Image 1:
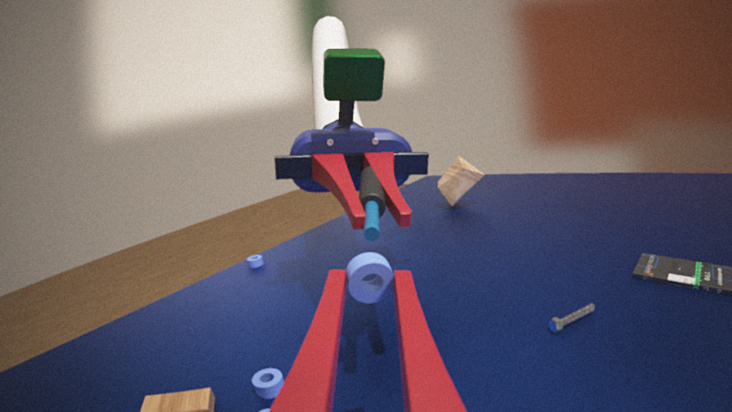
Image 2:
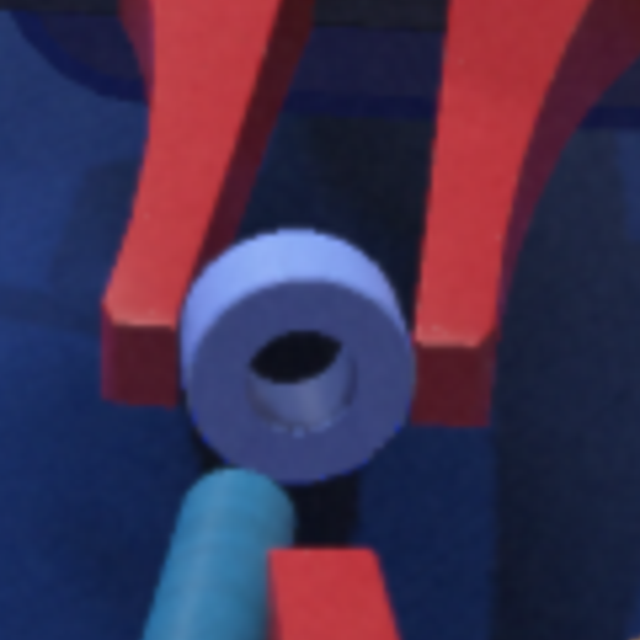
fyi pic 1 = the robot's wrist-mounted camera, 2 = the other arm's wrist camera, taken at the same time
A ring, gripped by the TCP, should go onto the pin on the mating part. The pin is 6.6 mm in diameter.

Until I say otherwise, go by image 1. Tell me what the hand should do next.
Swing the ring's rear end 11° to the left, pivoting on its leading end. Shift the ring 1.3 mm to the right and 3.2 mm toward the viewer. Then slide it straight on.
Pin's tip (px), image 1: (371, 234)
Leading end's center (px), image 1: (367, 272)
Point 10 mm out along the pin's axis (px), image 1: (371, 244)
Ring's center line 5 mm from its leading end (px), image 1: (370, 279)
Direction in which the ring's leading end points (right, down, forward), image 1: [-0.19, -0.31, 0.93]
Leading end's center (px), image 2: (301, 382)
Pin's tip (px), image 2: (238, 520)
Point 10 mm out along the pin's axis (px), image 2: (257, 443)
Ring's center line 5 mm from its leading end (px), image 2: (294, 351)
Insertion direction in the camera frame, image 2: [-0.17, 0.32, -0.93]
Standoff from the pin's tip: 26.1 mm
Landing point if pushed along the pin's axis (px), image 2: (259, 569)
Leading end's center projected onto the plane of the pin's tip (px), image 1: (368, 241)
